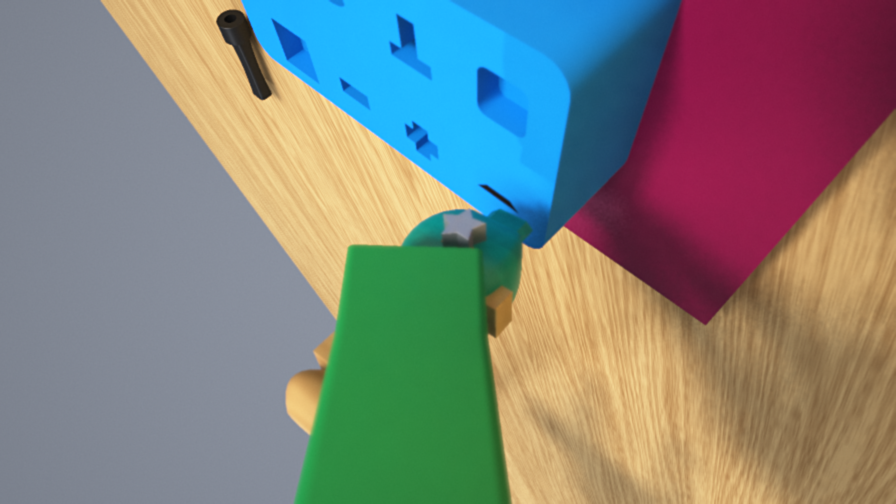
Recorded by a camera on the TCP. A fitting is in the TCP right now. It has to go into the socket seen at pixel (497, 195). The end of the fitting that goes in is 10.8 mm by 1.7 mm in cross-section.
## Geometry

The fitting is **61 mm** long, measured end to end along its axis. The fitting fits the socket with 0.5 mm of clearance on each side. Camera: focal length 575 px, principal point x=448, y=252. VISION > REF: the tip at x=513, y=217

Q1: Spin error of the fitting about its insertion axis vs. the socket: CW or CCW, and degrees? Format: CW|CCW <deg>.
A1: CCW 9
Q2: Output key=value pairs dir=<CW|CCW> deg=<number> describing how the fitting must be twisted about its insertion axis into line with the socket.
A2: dir=CW deg=9
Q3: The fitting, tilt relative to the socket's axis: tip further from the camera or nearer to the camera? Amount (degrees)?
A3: Further, 10°
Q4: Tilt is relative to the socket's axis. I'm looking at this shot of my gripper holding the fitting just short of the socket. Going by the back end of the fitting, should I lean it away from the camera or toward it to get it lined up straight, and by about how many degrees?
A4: Away from the camera, 10°
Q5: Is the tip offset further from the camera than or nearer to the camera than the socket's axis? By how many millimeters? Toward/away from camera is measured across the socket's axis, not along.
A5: Nearer, 14 mm
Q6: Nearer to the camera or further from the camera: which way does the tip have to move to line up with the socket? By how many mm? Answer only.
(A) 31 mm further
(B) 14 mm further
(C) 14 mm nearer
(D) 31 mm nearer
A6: B
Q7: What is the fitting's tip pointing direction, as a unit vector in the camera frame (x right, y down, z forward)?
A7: [0.63, -0.60, 0.49]
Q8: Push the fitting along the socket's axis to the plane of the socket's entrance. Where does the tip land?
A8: x=535, y=195
